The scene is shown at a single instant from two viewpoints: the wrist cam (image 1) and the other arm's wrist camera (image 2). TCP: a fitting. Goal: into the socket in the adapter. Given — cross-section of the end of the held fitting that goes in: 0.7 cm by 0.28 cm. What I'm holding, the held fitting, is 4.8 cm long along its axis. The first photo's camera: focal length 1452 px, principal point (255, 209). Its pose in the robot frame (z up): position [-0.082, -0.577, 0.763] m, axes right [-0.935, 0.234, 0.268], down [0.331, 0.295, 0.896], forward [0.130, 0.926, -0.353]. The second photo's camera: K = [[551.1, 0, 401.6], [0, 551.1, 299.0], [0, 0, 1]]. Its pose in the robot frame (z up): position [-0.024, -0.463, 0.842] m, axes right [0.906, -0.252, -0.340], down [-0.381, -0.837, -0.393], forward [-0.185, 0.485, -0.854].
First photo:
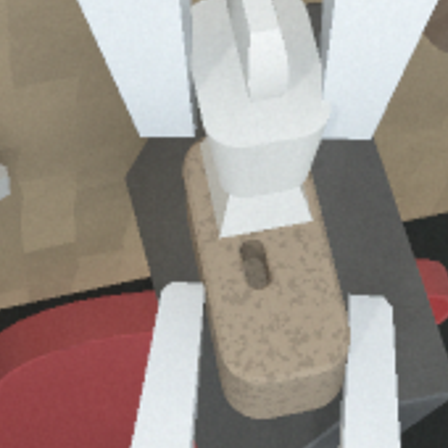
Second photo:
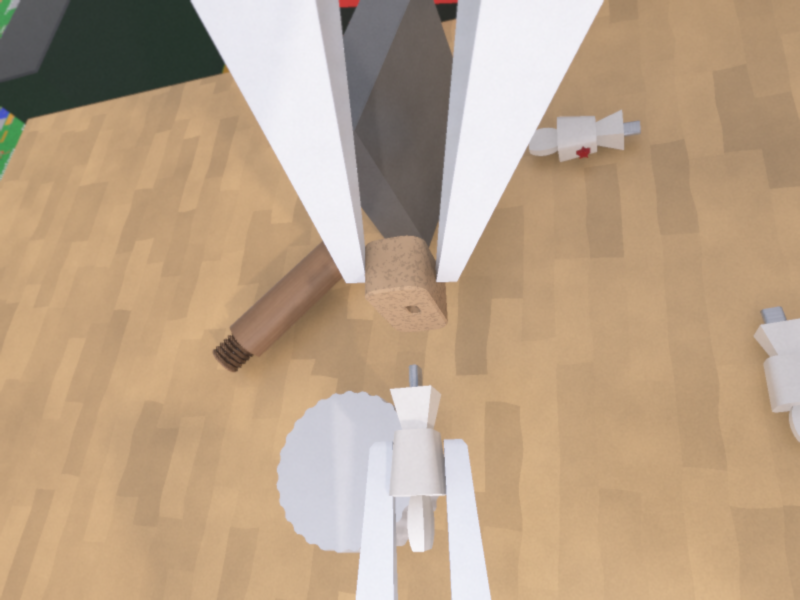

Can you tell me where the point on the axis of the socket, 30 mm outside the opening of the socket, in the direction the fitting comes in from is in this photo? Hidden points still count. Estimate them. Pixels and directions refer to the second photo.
(417, 410)
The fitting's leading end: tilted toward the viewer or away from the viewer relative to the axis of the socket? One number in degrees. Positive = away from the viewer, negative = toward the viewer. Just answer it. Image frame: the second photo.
0
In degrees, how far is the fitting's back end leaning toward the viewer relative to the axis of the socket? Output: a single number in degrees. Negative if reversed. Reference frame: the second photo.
0
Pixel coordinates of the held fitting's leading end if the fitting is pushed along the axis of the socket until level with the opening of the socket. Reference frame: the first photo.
(255, 262)
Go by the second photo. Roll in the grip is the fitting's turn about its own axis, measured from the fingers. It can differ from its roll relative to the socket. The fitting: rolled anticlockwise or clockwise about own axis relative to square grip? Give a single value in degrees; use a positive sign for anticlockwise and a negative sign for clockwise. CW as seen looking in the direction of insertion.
12
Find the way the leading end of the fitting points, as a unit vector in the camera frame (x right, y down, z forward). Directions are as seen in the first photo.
[0.00, 0.44, 0.90]
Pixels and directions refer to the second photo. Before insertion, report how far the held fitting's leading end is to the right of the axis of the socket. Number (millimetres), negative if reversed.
0.0
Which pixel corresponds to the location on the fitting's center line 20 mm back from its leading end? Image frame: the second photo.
(418, 438)
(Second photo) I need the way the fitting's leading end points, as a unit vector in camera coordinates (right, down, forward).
[-0.03, -0.93, 0.35]
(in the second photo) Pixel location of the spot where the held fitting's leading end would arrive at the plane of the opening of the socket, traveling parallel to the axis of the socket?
(413, 310)
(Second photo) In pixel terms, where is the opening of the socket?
(413, 310)
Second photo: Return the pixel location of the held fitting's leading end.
(415, 367)
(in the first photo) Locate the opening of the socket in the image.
(255, 262)
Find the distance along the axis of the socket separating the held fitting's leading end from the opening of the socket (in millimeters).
17.5
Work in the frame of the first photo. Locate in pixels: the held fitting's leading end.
(255, 207)
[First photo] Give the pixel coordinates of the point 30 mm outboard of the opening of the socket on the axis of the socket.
(255, 162)
